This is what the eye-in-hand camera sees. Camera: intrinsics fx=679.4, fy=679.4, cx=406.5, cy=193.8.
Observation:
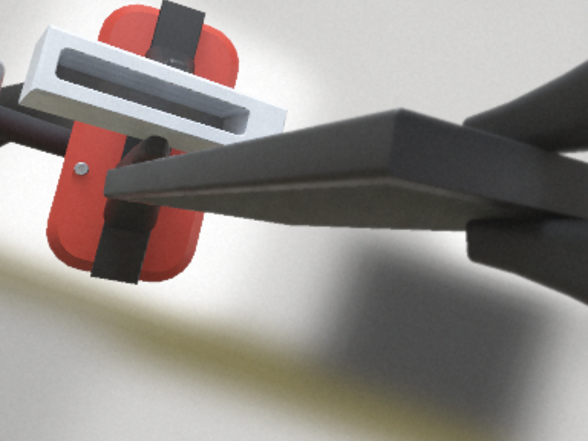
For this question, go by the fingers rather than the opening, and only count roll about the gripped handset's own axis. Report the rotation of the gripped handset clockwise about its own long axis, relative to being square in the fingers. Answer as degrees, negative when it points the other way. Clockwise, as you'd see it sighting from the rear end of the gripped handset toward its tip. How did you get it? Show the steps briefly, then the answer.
Across its tip, its midline runs from [204, 212] to [209, 186]
Square in the fingers, that would run from [207, 212] to [206, 186]
So it's rolled about 11° clockwise
Final answer: +11
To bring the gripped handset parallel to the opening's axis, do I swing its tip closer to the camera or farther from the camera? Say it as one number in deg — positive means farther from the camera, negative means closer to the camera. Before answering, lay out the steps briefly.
Tip at [207, 199]
50 mm back along its center line: [291, 196]
If it were straight, that would be at [289, 195]
The difference has a component of 1.2 px farther from the camera
At about 4.41 px/mm, that's 1.2 / 4.41 = 0.3 mm
Its rear end leans asin(0.3 / 50) = 0° that way
Final answer: 0
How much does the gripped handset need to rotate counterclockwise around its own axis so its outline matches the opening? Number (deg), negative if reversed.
-5
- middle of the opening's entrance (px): [160, 95]
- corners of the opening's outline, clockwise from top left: [62, 46], [250, 110], [244, 137], [53, 77]
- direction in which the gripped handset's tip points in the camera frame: [-0.59, 0.02, 0.81]
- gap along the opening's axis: 15.8 mm
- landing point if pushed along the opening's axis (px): [188, 200]
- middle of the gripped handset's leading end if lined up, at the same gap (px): [177, 86]
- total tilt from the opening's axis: 0 degrees
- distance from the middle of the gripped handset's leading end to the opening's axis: 30.5 mm
